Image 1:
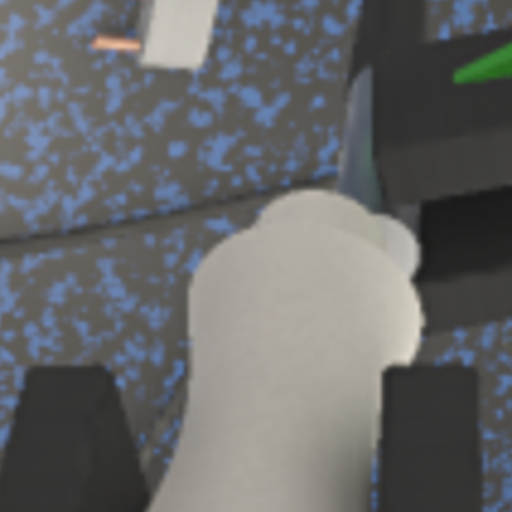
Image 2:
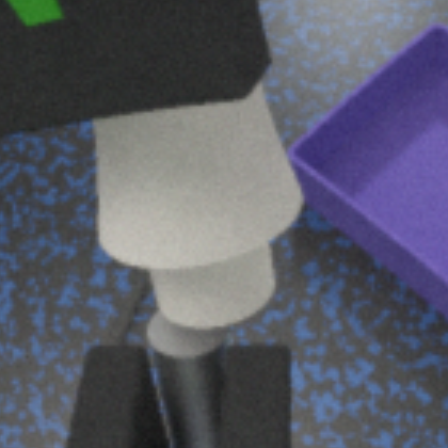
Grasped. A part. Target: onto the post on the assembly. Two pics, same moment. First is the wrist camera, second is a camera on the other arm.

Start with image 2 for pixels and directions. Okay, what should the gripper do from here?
Tilt the part's tail end 5° right and 6° to the near side, pivoting on its leading end. Move the part 3.4 mm left and 4.0 mm to the near side. Then guide it straight on.
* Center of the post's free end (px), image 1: (372,254)
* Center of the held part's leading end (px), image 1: (319,244)
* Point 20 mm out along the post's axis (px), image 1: (363,381)
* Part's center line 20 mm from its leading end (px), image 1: (287,394)
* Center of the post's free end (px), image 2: (188,327)
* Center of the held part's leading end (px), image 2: (216,292)
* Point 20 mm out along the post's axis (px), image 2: (166,165)
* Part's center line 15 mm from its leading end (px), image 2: (190,170)
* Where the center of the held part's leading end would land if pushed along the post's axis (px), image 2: (217,298)
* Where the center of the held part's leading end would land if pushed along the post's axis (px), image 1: (319,239)
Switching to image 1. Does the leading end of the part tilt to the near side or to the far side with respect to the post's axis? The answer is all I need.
Near side
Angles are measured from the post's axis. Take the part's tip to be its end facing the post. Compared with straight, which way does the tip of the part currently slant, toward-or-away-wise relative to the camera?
Toward the camera
